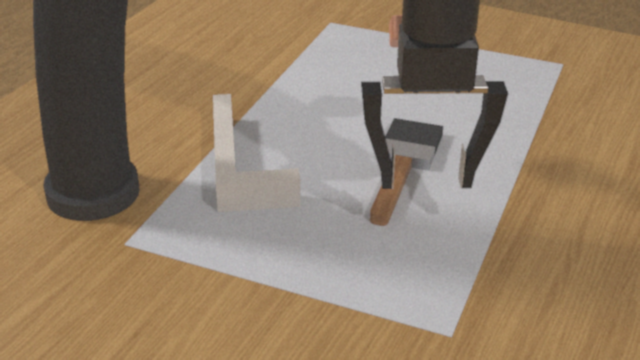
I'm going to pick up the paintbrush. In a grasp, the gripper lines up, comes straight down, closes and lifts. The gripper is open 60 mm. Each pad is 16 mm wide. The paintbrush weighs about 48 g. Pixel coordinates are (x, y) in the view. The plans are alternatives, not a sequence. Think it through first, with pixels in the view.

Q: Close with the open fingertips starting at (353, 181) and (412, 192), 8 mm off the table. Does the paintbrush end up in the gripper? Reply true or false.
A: Way in: clear.
The fingers overlap it by 4 mm from their tips.
Width at the pads: 18 mm
Once gripped, the pads press on it head-on.
Weight: about 48 g
Center of mass: (404, 159), 56 mm horizontally from the middle of where it's gripped
The pads can hold that.
Answer: true

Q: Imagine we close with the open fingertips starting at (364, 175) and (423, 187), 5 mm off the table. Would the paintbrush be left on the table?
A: Way in: clear.
The fingers overlap it by 7 mm from their tips.
Width at the pads: 18 mm
Once gripped, the pads press on it head-on.
Weight: about 48 g
Center of mass: (404, 159), 40 mm horizontally from the middle of where it's gripped
The pads can hold that.
Answer: No.

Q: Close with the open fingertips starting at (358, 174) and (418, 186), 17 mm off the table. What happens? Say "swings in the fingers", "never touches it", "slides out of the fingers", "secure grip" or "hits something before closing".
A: Way in: clear.
Between the pads: nothing. They close 5 mm short of it.
Answer: never touches it

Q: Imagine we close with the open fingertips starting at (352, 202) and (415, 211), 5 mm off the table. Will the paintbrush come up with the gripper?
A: Way in: clear.
The fingers overlap it by 7 mm from their tips.
Width at the pads: 18 mm
Once gripped, the pads press on it head-on.
Weight: about 48 g
Center of mass: (404, 159), 85 mm horizontally from the middle of where it's gripped
The pads can hold that.
Answer: Yes

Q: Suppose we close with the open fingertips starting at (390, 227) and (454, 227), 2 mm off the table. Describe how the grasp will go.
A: Way in: a finger hits the paintbrush at (388, 214).
Answer: A finger hits the paintbrush on the way in.
